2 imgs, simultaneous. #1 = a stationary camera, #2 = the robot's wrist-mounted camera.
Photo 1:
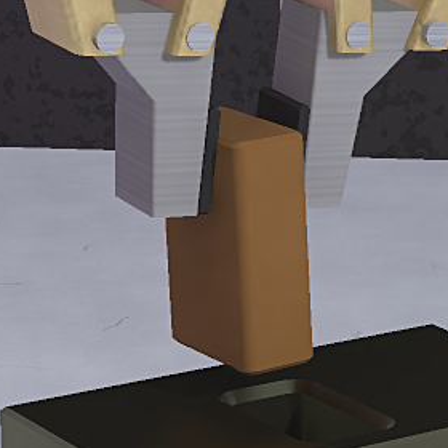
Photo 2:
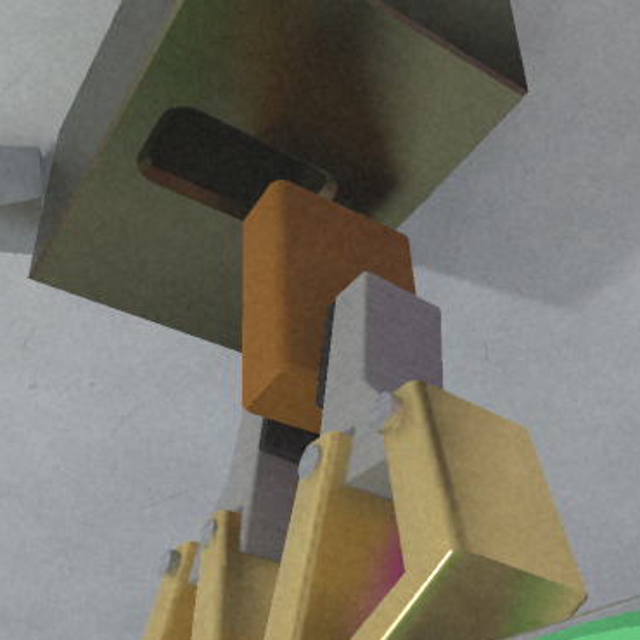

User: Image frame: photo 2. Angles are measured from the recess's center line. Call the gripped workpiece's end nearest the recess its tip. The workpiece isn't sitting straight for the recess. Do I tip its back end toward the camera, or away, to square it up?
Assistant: Away

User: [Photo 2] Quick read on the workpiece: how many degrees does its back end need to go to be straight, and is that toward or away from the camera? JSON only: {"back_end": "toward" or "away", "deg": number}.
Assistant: {"back_end": "away", "deg": 2}

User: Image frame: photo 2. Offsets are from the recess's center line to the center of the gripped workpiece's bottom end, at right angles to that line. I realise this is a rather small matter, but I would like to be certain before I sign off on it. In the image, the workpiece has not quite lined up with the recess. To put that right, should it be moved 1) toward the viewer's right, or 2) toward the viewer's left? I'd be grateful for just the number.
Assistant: 2

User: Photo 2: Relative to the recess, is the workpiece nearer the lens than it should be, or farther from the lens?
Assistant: Farther

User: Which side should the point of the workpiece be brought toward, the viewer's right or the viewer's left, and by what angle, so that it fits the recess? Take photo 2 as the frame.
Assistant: The viewer's right, 2°

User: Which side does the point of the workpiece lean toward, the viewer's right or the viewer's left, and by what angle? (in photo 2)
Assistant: The viewer's left, 2°
